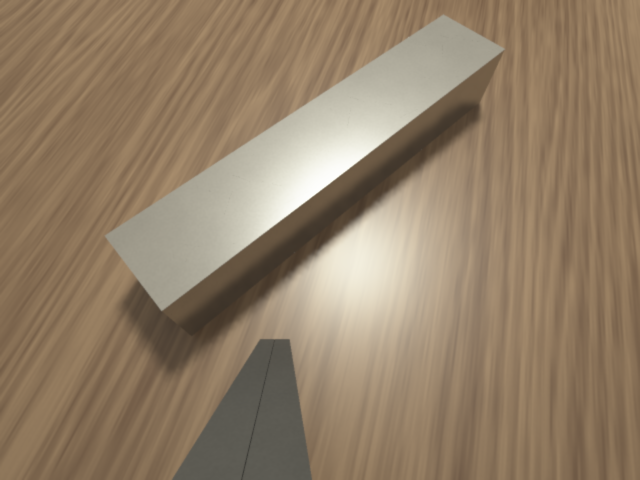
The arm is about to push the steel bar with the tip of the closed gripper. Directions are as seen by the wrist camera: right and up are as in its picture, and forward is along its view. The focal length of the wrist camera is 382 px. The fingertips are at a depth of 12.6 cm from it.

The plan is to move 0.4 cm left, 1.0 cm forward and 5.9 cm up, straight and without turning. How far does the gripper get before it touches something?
About 2.8 cm

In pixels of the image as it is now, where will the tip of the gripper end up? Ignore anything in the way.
(268, 174)
